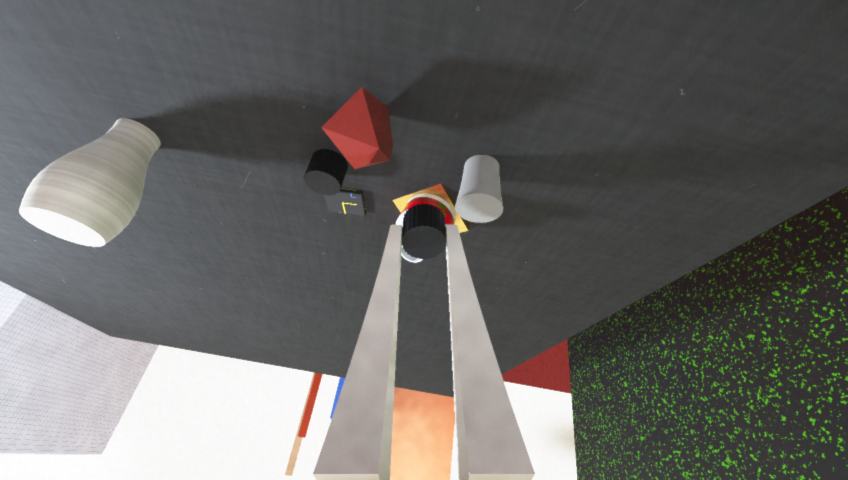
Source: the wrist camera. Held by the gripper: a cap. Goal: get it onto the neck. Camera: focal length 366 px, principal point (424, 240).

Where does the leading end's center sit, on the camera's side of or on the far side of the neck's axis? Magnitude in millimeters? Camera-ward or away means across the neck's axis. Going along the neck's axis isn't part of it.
camera's side, 35.8 mm

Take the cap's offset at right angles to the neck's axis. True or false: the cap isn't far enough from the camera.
True

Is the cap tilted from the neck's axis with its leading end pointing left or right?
left

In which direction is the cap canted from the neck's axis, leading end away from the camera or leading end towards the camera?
away

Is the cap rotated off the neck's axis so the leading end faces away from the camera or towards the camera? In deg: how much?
away, 7 degrees
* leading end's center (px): (423, 220)
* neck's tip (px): (411, 253)
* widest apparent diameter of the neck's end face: 26 px
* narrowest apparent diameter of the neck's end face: 17 px
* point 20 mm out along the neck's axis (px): (400, 276)
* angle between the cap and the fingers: 0 degrees

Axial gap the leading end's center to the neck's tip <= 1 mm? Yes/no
no
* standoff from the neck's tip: 7.5 mm
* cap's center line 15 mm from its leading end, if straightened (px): (414, 238)
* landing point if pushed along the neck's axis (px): (428, 212)
